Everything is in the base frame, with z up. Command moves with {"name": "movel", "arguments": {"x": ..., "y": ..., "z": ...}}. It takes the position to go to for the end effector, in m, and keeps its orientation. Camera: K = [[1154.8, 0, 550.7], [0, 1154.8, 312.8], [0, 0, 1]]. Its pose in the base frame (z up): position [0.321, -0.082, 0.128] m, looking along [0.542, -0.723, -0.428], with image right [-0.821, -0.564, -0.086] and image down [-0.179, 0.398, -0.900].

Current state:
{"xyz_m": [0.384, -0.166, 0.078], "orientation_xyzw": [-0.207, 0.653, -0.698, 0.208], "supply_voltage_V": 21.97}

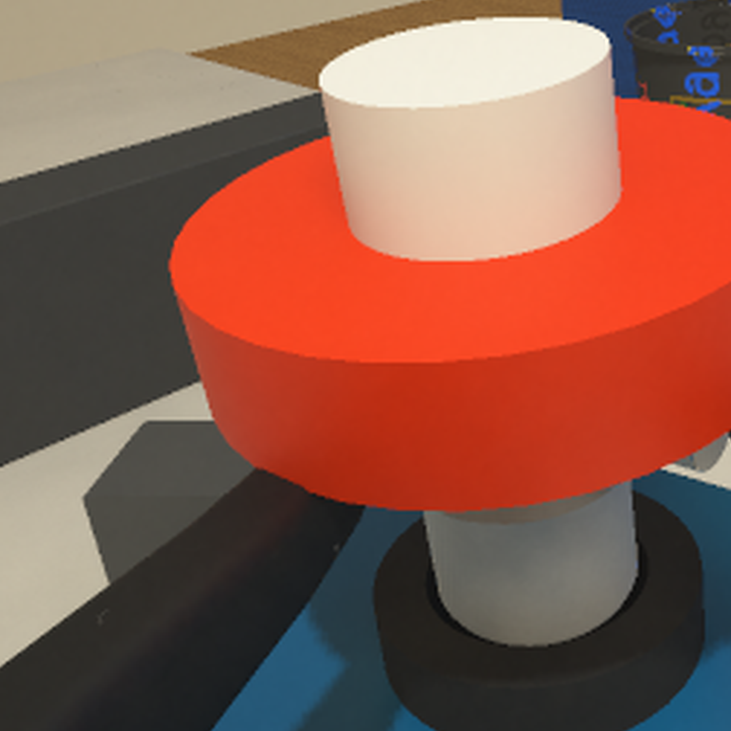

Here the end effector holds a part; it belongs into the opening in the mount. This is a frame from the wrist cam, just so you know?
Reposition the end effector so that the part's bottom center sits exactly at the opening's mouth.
{"name": "movel", "arguments": {"x": 0.385, "y": -0.168, "z": 0.077}}
